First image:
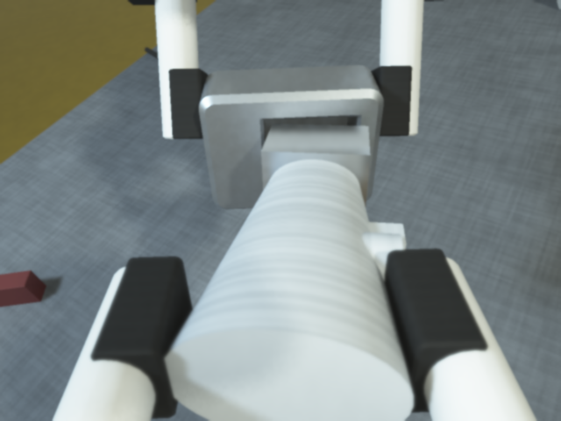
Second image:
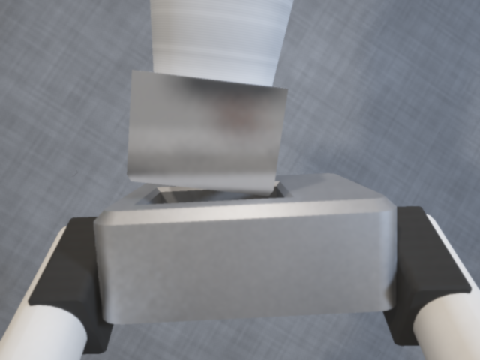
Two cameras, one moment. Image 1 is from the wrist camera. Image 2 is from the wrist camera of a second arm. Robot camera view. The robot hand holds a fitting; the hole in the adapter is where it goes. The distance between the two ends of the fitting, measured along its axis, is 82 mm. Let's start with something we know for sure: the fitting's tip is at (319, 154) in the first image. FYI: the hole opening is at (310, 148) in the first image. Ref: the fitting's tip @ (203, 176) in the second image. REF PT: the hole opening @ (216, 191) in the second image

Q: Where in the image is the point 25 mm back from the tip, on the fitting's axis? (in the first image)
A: (312, 196)

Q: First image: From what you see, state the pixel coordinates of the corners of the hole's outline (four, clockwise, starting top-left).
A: (263, 121), (358, 117), (353, 173), (266, 177)

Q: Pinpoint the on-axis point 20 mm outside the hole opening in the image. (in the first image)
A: (315, 187)

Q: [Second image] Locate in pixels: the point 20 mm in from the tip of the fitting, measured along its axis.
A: (213, 80)

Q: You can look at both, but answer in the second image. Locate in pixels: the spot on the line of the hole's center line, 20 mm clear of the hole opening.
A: (211, 97)

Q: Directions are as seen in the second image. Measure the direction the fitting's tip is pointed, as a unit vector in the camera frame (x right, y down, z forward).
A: [-0.12, 0.96, 0.24]

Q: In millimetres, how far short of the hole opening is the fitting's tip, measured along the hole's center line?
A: 3 mm

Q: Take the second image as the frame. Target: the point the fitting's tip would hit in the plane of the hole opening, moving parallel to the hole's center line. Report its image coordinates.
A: (204, 192)

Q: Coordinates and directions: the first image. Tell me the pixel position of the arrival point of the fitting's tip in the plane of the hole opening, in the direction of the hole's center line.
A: (318, 148)

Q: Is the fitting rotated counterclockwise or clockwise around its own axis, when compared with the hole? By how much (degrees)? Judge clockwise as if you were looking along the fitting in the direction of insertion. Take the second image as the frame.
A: 0°

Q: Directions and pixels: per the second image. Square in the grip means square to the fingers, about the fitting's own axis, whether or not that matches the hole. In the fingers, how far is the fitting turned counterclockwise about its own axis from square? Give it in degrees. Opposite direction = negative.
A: 0

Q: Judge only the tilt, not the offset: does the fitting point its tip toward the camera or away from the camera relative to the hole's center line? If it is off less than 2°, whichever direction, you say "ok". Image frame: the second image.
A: Away

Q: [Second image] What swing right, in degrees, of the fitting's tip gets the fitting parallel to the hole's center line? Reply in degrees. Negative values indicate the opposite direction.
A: +9

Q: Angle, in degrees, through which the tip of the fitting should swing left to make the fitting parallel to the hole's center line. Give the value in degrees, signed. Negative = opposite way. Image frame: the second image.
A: -9

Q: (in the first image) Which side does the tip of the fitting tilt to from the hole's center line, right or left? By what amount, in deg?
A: Right, 8°

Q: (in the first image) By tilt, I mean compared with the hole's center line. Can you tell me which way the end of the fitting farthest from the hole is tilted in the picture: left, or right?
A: Left
